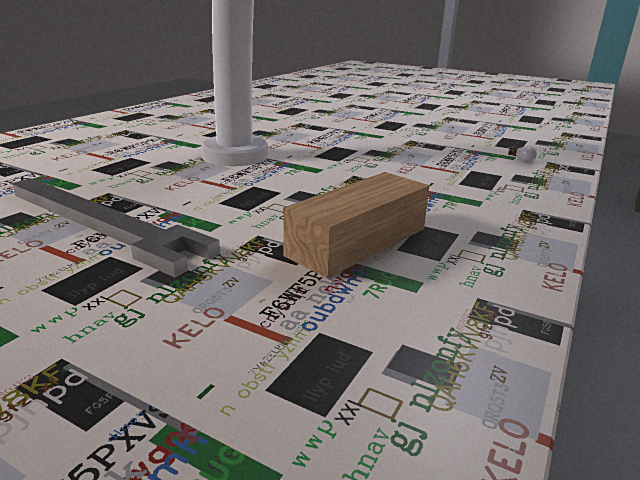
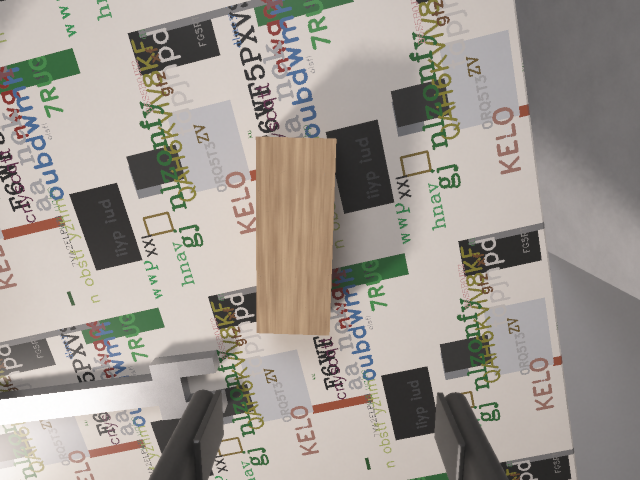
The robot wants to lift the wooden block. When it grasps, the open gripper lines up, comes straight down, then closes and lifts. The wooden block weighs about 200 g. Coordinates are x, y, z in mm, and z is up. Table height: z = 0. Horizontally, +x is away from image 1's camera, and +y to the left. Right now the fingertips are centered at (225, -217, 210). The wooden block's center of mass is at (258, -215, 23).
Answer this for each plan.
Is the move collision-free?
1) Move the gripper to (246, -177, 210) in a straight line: Yes.
